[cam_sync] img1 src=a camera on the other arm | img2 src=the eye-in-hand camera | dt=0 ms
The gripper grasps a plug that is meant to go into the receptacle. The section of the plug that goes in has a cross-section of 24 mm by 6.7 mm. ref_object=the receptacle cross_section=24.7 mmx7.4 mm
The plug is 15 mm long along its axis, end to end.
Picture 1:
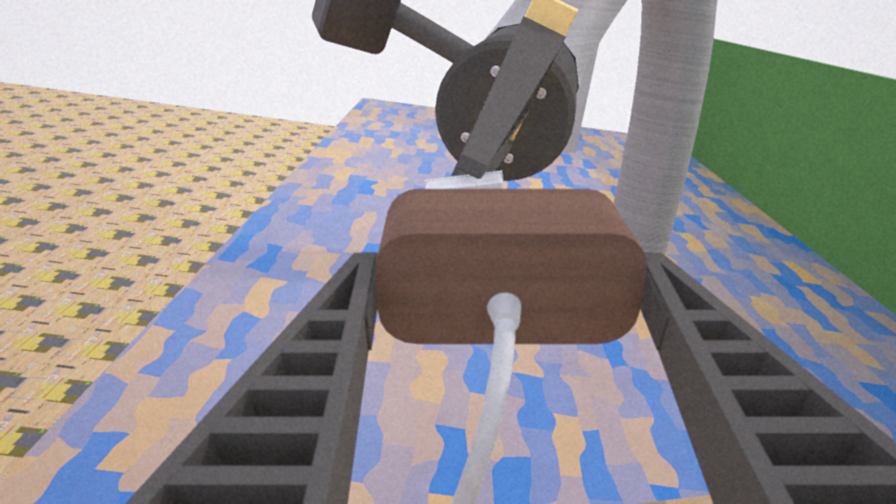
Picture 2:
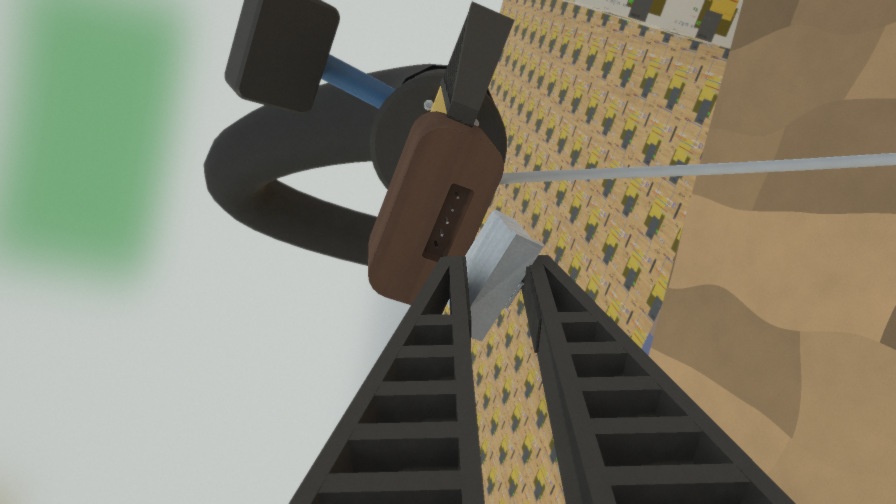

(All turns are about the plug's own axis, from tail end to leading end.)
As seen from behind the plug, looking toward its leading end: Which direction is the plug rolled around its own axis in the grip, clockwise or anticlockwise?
clockwise
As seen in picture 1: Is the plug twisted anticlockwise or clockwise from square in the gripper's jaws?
anticlockwise
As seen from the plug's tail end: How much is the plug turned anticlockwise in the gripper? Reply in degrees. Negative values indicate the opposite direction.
-31
